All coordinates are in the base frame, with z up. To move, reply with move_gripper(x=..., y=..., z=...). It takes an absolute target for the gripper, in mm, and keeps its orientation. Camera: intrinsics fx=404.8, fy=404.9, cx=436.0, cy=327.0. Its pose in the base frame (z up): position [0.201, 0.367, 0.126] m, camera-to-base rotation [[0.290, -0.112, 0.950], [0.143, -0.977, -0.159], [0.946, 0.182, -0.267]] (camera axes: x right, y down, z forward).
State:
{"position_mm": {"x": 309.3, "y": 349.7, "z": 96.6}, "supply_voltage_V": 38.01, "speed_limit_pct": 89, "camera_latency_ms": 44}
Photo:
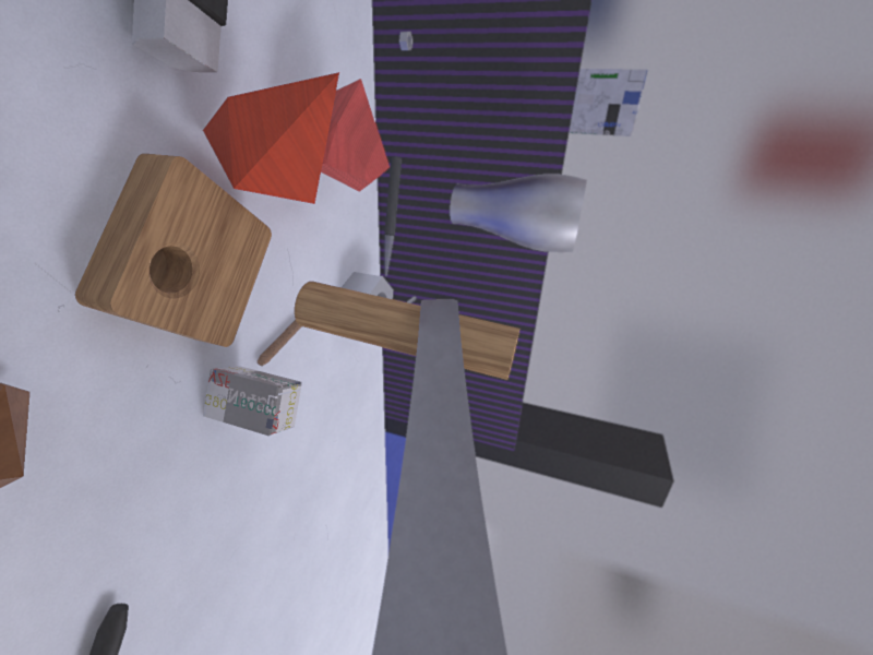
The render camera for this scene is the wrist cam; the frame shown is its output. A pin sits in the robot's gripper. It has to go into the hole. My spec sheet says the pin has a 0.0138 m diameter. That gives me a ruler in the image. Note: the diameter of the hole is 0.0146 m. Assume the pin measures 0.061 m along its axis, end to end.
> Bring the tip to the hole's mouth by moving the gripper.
move_gripper(x=303.1, y=353.2, z=53.1)
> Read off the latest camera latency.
44 ms
